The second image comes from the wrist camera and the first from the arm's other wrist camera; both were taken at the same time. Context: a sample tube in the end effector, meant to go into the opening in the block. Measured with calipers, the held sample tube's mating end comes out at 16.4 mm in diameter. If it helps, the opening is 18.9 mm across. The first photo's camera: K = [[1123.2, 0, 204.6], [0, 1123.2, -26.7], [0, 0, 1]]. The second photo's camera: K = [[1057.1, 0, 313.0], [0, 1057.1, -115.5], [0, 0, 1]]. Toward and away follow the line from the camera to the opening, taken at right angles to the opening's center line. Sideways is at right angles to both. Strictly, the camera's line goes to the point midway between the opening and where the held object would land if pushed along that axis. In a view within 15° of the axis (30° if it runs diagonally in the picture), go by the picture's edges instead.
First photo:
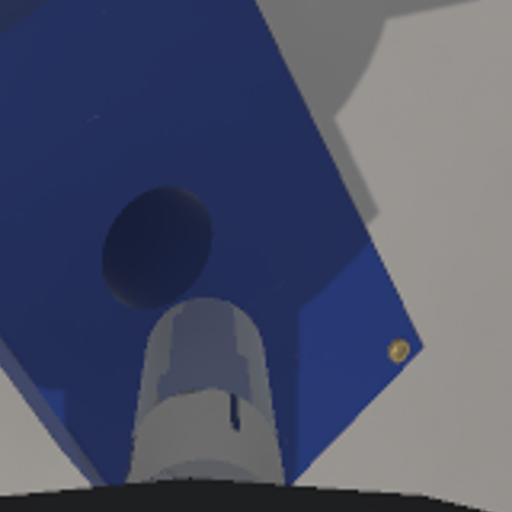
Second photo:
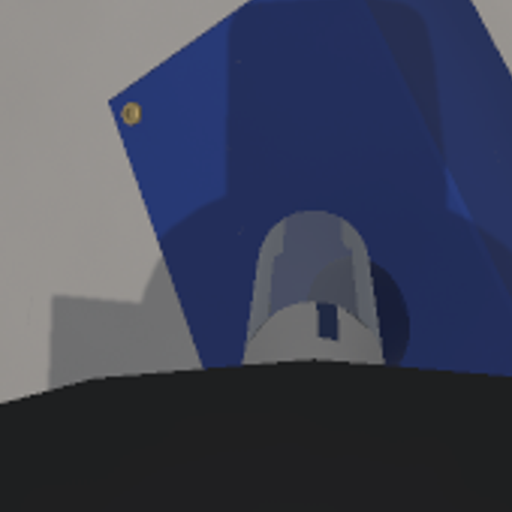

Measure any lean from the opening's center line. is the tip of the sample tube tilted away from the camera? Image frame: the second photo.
yes
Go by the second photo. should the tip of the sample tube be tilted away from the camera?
no
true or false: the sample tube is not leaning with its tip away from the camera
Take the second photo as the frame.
false
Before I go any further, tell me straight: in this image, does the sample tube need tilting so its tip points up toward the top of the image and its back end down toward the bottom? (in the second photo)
No
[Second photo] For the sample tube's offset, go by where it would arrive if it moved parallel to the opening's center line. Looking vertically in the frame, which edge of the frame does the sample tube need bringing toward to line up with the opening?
The bottom edge
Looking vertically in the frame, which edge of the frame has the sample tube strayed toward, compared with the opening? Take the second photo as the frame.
The top edge
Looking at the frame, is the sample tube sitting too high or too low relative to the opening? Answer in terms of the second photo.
Too high
